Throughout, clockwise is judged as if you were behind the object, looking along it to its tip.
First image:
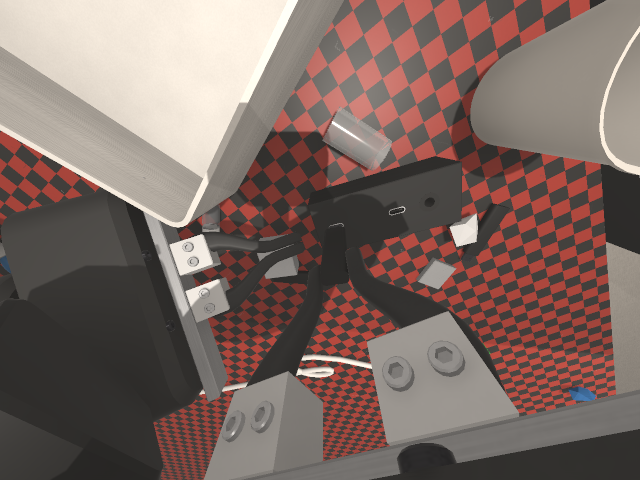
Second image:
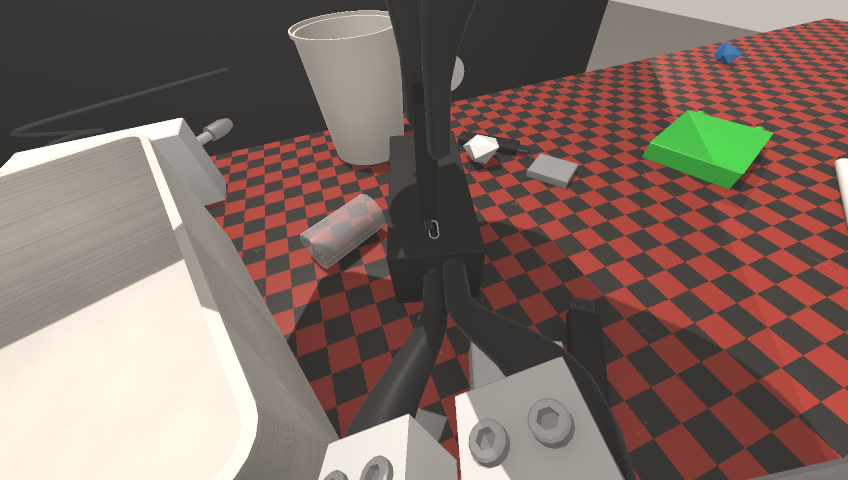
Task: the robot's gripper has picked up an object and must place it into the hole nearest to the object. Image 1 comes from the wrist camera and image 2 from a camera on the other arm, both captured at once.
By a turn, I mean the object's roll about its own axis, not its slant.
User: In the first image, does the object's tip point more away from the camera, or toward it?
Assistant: away
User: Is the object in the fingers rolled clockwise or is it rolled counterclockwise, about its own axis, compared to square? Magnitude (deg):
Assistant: clockwise, 19°
